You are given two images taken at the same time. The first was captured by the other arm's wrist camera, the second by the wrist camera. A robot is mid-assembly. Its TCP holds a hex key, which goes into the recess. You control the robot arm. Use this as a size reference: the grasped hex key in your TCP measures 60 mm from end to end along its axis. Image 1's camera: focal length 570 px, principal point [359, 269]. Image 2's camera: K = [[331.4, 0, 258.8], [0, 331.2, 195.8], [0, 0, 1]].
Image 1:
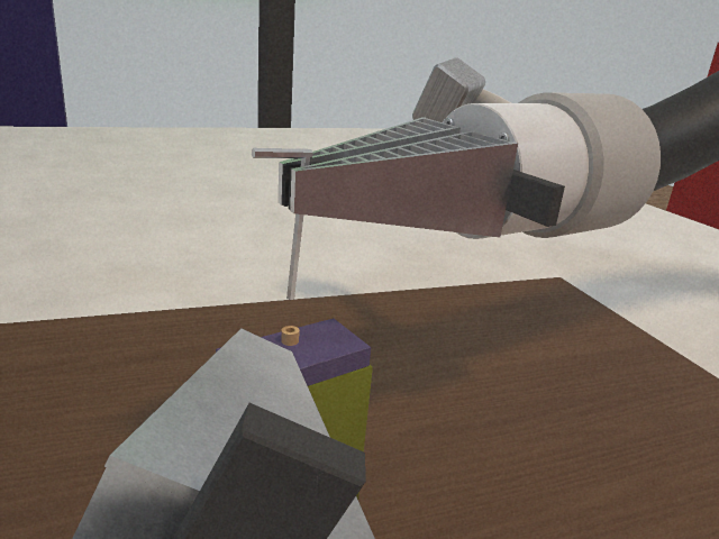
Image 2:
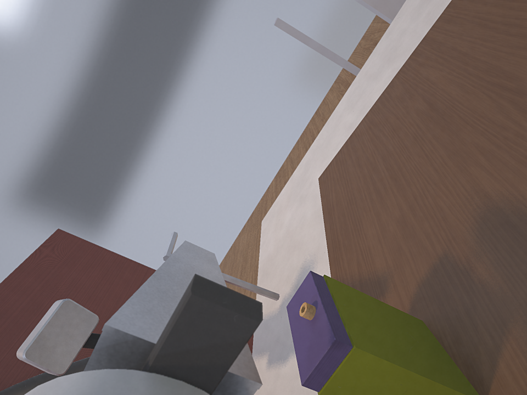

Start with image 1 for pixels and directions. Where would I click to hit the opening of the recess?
[290, 330]
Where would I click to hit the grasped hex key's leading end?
[290, 298]
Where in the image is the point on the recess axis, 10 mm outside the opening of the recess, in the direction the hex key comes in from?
[291, 308]
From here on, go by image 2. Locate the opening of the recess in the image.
[303, 309]
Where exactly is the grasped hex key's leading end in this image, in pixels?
[278, 297]
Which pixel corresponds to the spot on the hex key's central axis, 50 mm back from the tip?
[184, 262]
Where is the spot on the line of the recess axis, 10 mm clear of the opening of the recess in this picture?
[286, 301]
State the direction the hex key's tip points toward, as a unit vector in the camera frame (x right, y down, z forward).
[0.89, 0.40, 0.23]
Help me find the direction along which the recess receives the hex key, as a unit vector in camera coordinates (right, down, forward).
[0.88, 0.44, 0.19]
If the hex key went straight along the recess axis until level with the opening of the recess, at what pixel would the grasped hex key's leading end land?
[303, 308]
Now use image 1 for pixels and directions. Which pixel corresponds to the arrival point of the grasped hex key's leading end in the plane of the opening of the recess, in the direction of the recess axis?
[289, 330]
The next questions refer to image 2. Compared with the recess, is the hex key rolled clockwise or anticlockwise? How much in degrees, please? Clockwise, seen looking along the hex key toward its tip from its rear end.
Unclear from this view: probably between 29° clockwise and 16° anticlockwise. A closer look or another angle would help.
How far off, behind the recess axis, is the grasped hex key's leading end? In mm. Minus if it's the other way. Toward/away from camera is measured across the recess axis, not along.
0.4
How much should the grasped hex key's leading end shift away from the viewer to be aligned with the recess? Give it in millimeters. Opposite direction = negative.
-0.4
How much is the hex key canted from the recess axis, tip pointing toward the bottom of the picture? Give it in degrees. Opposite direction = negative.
-3
